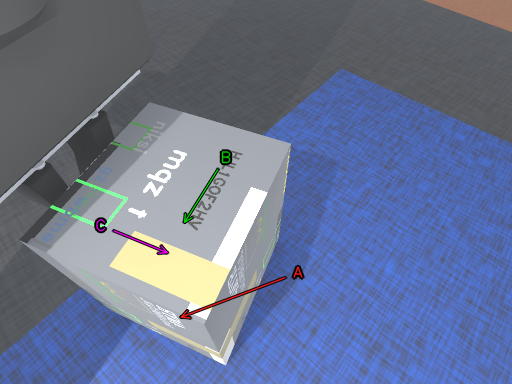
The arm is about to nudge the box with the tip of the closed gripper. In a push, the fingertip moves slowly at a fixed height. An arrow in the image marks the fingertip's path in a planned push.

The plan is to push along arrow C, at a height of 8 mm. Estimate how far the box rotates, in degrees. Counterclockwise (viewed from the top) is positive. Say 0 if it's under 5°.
0
